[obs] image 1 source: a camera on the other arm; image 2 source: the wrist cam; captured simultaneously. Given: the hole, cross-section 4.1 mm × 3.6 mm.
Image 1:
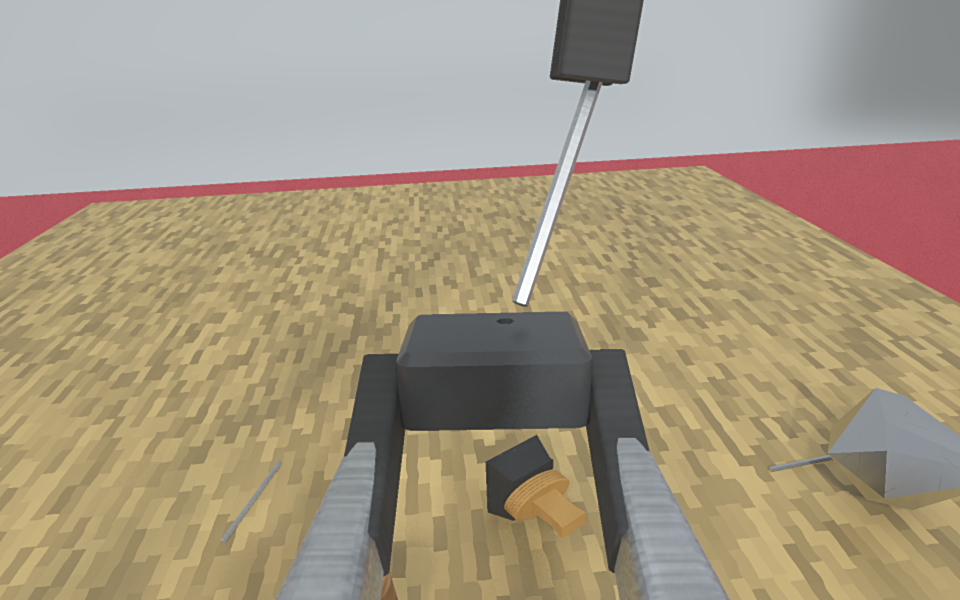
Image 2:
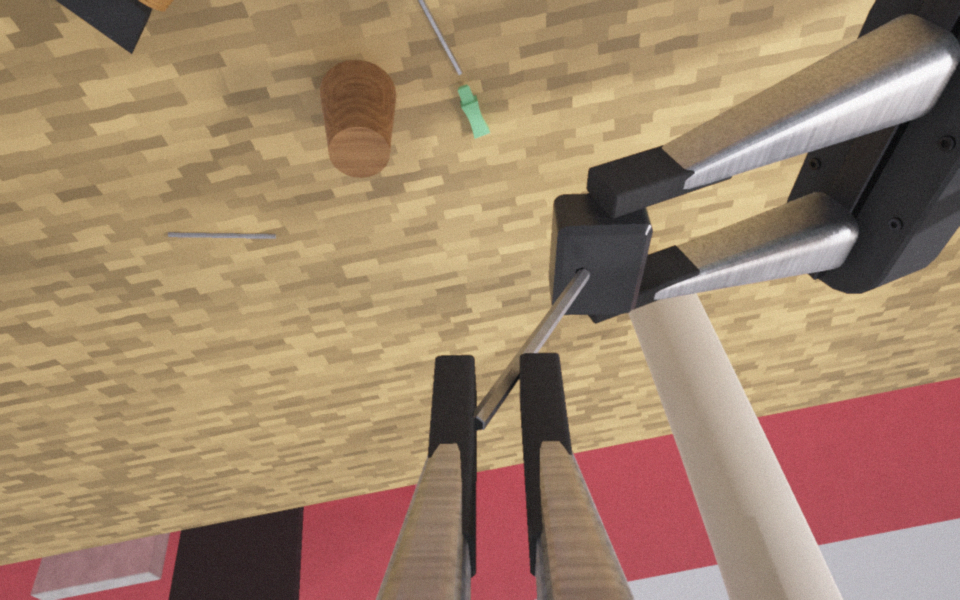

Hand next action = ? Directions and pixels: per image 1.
Swing the gripped item's back end 19.1° left and 26.4° to the near side, pivoting on its tip. Move the gripped item 0.0032 m left. Then slide it straight in.
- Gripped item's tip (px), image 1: (519, 304)
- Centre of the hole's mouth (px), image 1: (505, 321)
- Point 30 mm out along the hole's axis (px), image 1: (503, 184)
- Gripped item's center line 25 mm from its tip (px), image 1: (554, 199)
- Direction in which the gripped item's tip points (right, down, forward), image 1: [-0.32, 0.94, -0.12]
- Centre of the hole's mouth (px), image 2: (581, 272)
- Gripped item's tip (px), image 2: (584, 273)
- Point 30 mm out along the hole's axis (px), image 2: (594, 354)
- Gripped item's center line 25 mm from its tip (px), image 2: (556, 312)
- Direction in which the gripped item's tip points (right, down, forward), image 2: [0.42, -0.43, 0.80]
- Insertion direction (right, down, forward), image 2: [0.00, -0.75, 0.66]
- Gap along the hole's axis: 0.0038 m
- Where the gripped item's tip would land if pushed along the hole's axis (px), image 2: (582, 264)
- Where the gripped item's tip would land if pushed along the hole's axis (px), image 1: (519, 320)
